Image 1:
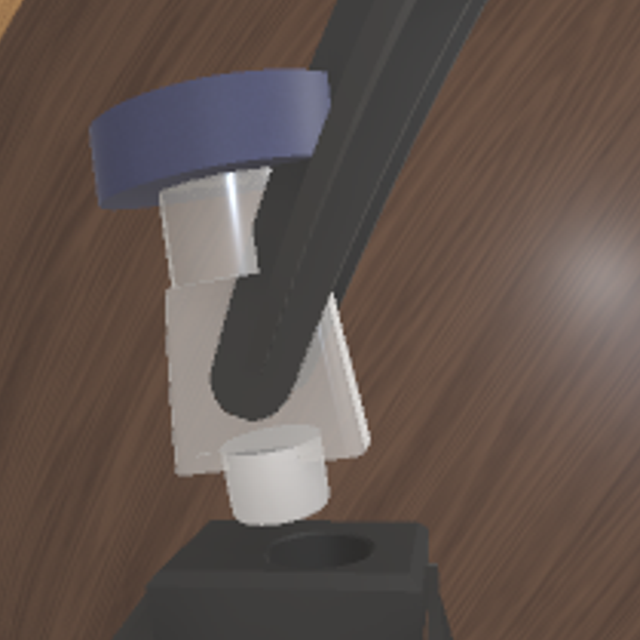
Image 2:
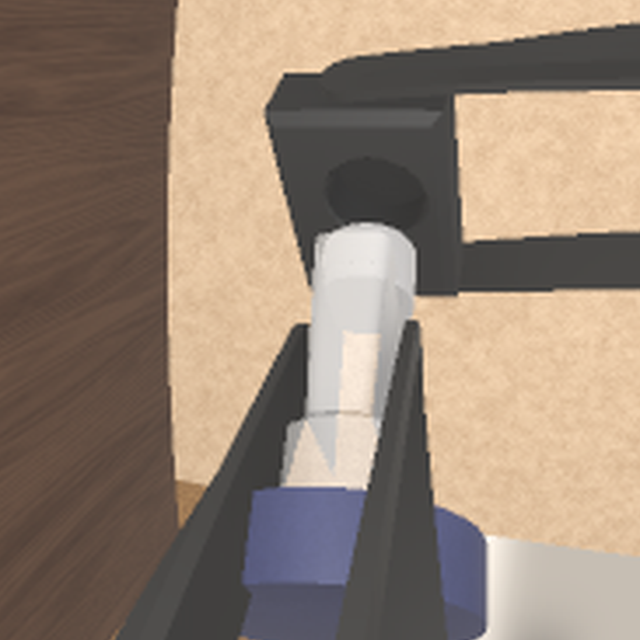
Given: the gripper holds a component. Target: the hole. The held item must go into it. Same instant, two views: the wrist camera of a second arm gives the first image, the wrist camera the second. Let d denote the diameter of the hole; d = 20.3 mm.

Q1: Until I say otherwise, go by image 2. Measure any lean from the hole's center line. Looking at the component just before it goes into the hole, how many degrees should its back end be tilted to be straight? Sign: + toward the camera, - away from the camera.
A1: +3°
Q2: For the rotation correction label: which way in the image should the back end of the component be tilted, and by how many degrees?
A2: Left, 7°
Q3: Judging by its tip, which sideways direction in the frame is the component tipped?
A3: Left
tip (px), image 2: (370, 253)
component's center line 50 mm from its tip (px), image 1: (239, 236)
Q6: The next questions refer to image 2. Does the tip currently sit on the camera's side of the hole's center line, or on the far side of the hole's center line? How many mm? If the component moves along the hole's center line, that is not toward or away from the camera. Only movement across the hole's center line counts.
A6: far side, 6.6 mm
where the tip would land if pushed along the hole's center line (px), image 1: (284, 547)
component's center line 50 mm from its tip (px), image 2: (348, 487)
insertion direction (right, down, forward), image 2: [0.11, -0.80, 0.59]
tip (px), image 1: (281, 506)
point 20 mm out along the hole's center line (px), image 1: (314, 443)
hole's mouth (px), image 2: (375, 199)
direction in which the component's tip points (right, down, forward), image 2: [0.00, -0.86, 0.52]
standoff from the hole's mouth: 8.2 mm
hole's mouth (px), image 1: (319, 548)
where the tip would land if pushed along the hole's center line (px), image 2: (377, 225)
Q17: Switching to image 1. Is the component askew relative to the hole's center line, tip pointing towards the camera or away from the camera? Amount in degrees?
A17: away, 5°
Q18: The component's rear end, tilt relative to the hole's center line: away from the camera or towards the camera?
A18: towards
